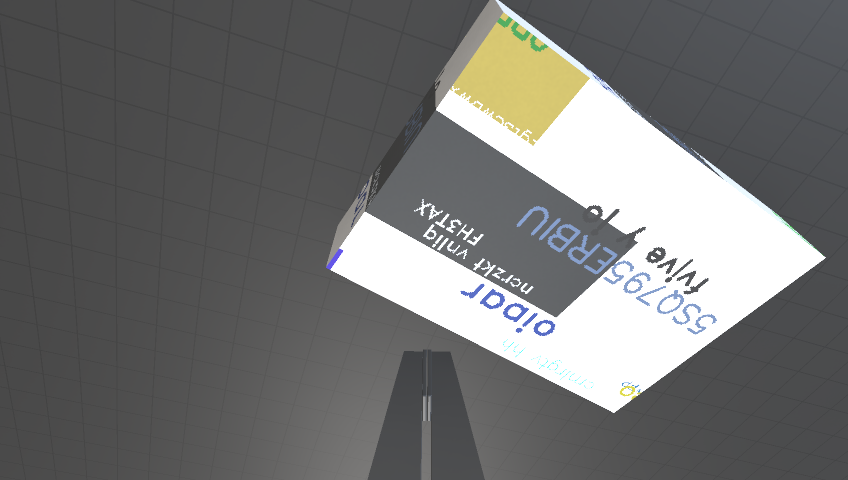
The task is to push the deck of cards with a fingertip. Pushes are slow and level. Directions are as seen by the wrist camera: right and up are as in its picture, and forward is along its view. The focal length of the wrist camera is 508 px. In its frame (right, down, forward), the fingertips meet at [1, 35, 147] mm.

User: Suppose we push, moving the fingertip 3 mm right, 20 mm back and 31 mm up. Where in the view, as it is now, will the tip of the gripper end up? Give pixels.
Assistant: [438, 257]

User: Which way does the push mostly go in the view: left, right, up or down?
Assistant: up

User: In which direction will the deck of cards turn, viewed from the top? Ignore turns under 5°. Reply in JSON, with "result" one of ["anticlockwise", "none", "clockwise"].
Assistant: {"result": "clockwise"}
